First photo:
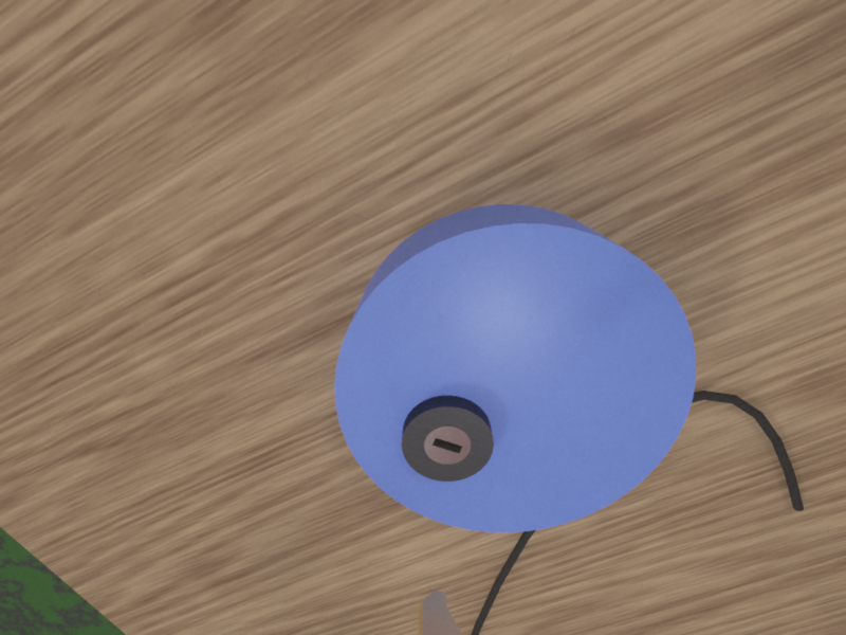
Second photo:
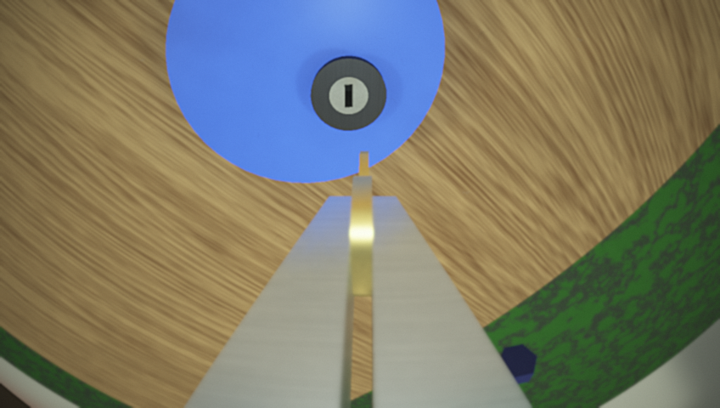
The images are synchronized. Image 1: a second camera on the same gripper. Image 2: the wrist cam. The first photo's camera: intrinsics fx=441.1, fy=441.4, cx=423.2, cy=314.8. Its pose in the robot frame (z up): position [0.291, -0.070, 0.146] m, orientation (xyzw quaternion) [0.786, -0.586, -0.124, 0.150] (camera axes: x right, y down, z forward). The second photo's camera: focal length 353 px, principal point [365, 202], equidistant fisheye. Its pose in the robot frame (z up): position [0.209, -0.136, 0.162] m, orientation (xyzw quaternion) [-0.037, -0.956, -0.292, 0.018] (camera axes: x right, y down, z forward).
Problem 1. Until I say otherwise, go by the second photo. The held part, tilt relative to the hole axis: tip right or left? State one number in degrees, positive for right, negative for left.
4

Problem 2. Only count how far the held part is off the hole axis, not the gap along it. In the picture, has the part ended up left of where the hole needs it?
No

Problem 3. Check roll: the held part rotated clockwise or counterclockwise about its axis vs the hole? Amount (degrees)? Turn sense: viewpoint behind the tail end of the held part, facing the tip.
counterclockwise, 1°

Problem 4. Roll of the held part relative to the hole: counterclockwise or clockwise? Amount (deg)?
counterclockwise, 1°

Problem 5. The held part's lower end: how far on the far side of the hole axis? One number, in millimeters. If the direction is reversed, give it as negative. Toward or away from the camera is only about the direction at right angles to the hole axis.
2.4

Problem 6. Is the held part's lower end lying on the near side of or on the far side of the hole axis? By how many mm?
far side, 2.4 mm
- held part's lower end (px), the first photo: [438, 595]
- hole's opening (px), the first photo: [447, 445]
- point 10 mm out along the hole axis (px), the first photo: [448, 469]
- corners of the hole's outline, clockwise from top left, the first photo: [435, 437], [462, 446], [459, 453], [432, 445]
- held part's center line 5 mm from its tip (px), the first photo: [439, 618]
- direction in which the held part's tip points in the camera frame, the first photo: [-0.01, -0.33, 0.94]
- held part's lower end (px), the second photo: [364, 155]
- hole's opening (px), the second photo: [348, 95]
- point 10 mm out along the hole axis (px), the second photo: [349, 104]
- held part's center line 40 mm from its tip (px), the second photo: [362, 269]
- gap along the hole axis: 44.5 mm
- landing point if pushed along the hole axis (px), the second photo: [357, 101]
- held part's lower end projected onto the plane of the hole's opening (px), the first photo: [436, 451]

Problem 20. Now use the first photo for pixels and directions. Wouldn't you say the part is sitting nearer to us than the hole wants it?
No

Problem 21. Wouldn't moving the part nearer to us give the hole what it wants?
Yes
